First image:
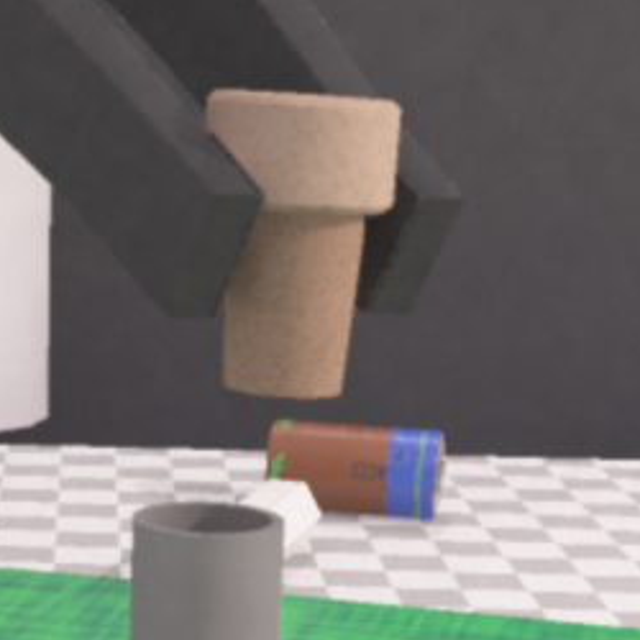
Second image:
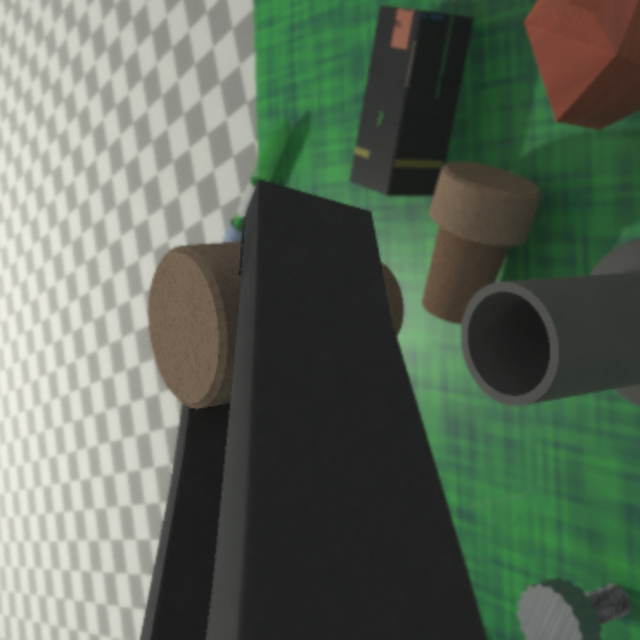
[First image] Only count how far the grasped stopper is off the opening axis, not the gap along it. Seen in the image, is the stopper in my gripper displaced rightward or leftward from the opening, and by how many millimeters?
Rightward, 10.4 mm

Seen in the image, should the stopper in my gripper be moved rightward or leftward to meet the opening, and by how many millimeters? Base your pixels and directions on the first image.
Leftward, 10.4 mm

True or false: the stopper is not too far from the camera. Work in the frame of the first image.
True

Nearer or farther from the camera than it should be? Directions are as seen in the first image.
nearer

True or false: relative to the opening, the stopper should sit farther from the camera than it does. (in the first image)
True

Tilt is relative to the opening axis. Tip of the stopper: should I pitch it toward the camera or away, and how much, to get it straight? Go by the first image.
Away, 2°

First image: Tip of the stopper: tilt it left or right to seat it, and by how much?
Right by 2°

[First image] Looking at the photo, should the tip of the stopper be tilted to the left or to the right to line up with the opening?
To the right.

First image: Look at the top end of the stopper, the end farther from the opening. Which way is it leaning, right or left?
Right
